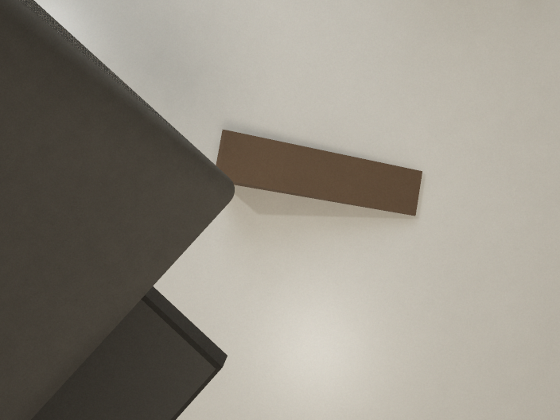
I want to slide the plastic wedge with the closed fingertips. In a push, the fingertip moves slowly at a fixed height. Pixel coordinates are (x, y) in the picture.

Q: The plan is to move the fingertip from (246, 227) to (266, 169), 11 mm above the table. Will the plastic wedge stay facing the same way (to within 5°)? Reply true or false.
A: false

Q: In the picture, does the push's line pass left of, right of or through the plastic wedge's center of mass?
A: Left of it
